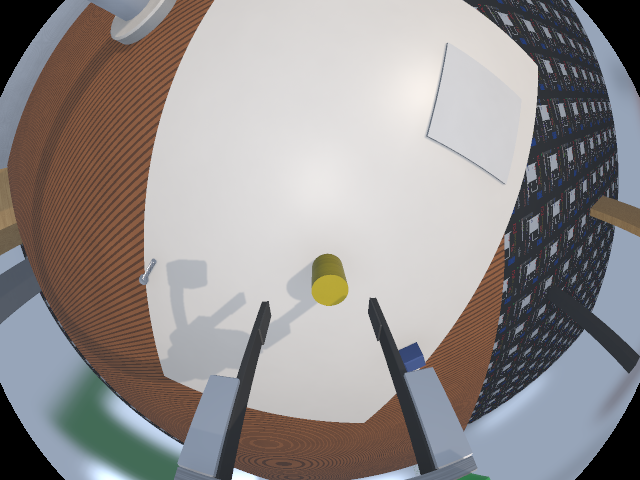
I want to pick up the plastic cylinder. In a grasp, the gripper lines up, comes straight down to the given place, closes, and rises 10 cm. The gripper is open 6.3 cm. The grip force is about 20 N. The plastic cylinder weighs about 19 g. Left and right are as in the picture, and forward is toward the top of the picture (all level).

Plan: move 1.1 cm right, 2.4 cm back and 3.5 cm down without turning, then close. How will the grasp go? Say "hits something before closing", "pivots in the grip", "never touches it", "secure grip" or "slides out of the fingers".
never touches it

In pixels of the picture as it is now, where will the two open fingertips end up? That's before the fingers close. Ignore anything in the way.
(293, 306) and (369, 303)

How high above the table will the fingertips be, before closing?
2.5 cm

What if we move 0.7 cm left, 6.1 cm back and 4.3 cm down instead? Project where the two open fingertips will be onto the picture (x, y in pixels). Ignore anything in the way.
(278, 332) and (344, 330)
